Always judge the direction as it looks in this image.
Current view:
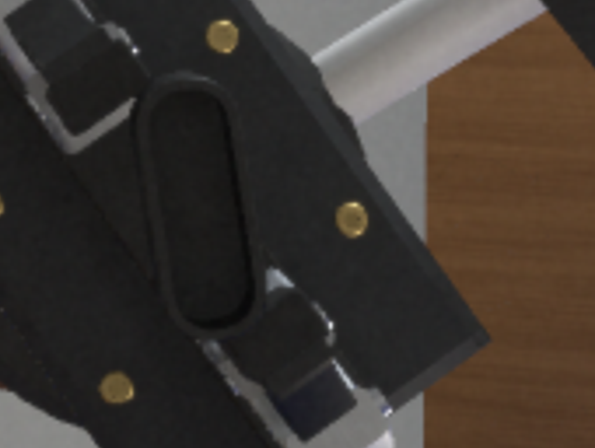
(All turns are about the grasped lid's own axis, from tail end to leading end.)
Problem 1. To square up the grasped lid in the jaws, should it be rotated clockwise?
No
